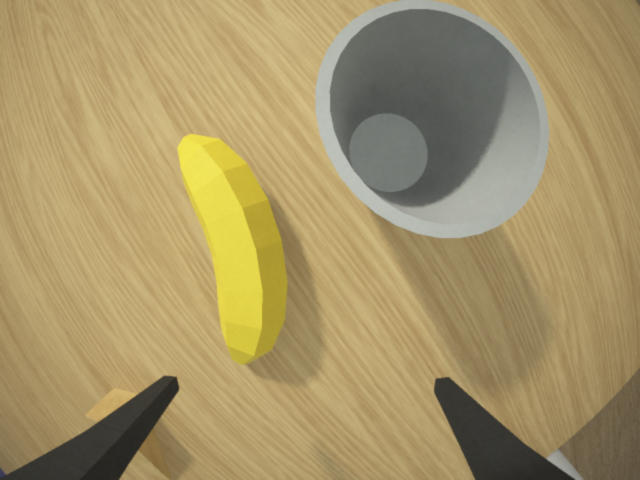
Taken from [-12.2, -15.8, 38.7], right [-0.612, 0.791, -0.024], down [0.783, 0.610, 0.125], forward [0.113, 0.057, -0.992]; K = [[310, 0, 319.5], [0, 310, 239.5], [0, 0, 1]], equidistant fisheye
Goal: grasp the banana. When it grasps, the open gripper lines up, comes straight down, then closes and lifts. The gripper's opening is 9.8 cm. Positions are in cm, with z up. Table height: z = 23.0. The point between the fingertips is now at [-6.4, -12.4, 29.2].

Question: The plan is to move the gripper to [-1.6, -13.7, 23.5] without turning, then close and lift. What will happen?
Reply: The fingers miss it, and close on air.

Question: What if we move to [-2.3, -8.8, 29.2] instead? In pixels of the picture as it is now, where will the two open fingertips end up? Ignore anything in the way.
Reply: [209, 473] and [420, 475]

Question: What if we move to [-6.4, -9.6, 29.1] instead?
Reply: [236, 421] and [476, 410]

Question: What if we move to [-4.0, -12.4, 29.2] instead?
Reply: [157, 412] and [391, 425]

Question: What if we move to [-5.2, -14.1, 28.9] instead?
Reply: [139, 368] and [380, 381]

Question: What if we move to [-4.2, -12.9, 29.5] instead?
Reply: [147, 406] and [388, 420]

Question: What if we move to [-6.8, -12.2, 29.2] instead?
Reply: [186, 378] and [445, 378]

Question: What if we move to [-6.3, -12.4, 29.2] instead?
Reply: [177, 383] and [433, 385]

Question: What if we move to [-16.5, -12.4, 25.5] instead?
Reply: [337, 174] and [532, 179]
